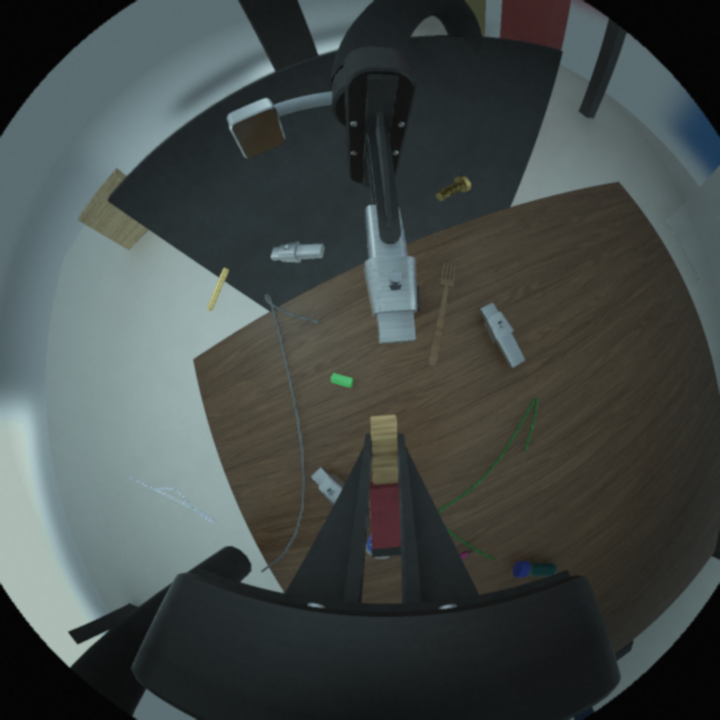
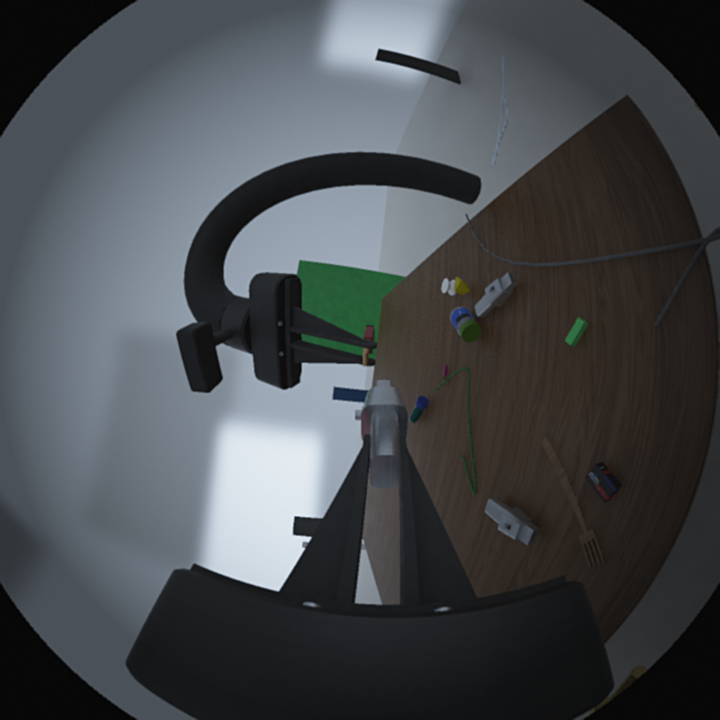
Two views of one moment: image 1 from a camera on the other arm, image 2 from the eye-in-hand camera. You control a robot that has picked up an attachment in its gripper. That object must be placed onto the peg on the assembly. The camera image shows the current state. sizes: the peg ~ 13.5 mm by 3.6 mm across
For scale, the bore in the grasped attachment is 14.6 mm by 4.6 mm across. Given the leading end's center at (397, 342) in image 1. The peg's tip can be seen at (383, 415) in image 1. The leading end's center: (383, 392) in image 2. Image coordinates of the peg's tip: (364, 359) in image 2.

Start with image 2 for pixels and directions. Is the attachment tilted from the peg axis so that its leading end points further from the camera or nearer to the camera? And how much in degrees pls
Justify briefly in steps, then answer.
Leading end at (383, 392)
50 mm back along its center line: (384, 429)
If it were straight, that would be at (382, 431)
The difference has a component of 2.3 px nearer to the camera
At about 1.35 px/mm, that's 2.3 / 1.35 = 1.7 mm
Its rear end leans asin(1.7 / 50) = 2° that way, so its leading end points further from the camera
=> Further, 2 deg

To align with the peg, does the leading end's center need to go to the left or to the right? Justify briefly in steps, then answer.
Leading end at (383, 392), peg at (364, 359)
Gap along the axis ≈ 38.9 mm
Pushed straight on, it lands at (383, 372)
Its miss has a component of 20.1 px to the right
Scale that way ≈ 1.12 px/mm
Offset = 20.1 / 1.12 = 17.9 mm
=> Left

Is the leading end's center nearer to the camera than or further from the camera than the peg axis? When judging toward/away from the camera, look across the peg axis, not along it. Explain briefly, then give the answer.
Image 2: leading end at (383, 392), peg at (364, 359)
Image 1: leading end at (397, 342), peg at (383, 415)
Let g be the gap along the axis, d the offset away from image 2's camera, and s the offset to the right in image 2
s ≈ 17.9 mm
In image 2 it looks 21.6 mm out along the axis: 0.36 g + 0.93 d - 0.1 s = 21.6
In image 1 it looks 41.9 mm out along the axis: 0.97 g + 0.23 s = 41.9
Solving: g = 39.0 mm, d = 10.1 mm
=> Further
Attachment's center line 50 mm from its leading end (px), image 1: (388, 261)
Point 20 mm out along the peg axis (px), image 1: (381, 378)
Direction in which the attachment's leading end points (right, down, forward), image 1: [0.08, 1.00, -0.01]
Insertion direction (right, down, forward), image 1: [0.05, 1.00, 0.01]
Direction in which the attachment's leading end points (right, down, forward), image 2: [0.07, -0.33, 0.94]
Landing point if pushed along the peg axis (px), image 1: (400, 408)
